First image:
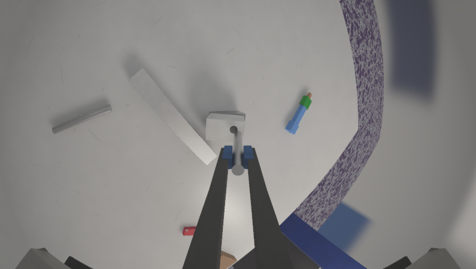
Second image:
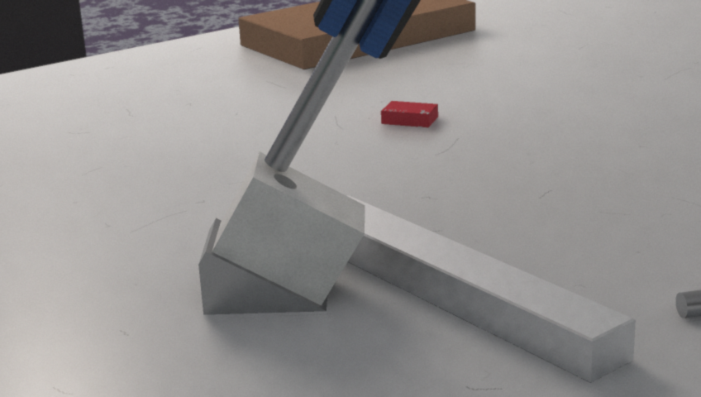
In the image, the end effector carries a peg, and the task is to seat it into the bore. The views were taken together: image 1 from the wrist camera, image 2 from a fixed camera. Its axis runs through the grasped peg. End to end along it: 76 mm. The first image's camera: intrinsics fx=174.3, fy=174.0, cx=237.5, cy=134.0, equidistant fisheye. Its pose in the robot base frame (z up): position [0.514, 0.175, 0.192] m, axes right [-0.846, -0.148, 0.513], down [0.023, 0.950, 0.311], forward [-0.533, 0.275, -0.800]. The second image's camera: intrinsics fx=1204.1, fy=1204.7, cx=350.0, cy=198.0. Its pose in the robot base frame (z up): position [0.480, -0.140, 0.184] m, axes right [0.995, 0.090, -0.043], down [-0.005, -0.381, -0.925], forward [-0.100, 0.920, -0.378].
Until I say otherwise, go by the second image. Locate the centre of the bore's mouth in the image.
(285, 181)
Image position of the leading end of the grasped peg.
(275, 164)
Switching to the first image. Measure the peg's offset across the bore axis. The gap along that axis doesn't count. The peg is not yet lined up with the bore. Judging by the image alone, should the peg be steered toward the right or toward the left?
Toward the left
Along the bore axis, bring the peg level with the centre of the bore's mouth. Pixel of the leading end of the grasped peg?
(238, 133)
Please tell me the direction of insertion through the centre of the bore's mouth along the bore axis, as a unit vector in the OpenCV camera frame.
[0.00, -0.31, 0.95]
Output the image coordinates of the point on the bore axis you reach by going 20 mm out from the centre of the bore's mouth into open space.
(233, 135)
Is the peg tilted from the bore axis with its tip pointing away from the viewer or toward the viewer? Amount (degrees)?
1° away
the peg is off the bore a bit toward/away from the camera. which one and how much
away, 4 mm
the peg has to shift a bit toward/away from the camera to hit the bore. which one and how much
toward, 4 mm
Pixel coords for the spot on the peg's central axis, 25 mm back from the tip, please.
(238, 142)
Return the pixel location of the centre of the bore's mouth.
(233, 129)
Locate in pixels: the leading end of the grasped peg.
(238, 134)
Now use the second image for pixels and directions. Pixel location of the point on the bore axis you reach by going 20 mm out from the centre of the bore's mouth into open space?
(314, 130)
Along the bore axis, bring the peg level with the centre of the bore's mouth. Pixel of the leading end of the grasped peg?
(272, 169)
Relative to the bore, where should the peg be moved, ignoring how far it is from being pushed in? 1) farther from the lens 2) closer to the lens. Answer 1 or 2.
2
